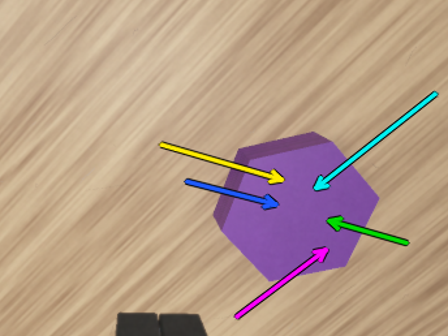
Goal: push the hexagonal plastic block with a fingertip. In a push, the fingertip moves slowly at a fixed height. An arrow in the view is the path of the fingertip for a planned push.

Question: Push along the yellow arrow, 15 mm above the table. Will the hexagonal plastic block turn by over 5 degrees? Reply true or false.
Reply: true
